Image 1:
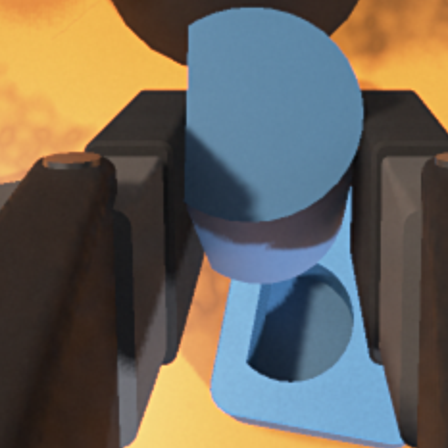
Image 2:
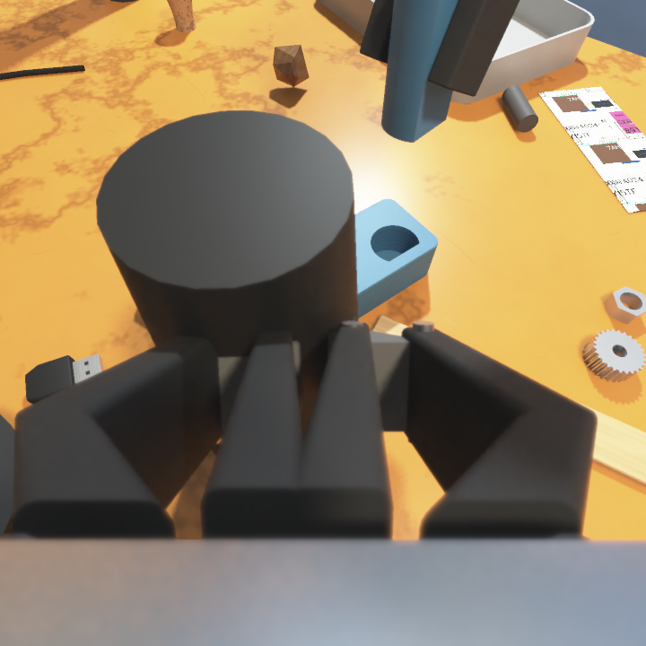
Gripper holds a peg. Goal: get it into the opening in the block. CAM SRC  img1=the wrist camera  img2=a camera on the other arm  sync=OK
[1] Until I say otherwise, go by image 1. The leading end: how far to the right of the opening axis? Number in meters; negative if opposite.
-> -0.0003
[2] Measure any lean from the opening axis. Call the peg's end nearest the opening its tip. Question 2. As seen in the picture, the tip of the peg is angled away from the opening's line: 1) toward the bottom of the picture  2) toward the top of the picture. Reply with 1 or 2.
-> 2
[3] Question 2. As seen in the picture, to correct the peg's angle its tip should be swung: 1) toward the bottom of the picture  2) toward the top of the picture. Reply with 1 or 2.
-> 1
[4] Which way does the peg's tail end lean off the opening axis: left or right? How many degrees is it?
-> Right, 3.3°
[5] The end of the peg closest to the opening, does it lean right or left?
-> It leans left.
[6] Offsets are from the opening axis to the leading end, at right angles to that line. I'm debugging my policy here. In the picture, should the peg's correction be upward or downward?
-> Downward
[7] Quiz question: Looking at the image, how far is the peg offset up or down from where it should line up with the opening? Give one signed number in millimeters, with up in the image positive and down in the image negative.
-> +6.1 mm
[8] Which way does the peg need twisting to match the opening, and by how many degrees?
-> Clockwise, 10.2°
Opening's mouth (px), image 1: (291,318)
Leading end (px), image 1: (261,200)
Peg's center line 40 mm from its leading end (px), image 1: (251,116)
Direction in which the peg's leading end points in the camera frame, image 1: [0.00, 0.26, 0.96]
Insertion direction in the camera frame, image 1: [0.06, 0.30, 0.95]
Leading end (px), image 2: (414,123)
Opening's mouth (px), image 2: (395,243)
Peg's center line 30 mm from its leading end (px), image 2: (430,29)
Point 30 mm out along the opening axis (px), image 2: (405,198)
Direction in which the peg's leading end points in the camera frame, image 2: [0.01, 0.57, 0.82]
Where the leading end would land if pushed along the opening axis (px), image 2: (388,250)
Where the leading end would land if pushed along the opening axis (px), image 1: (289,288)
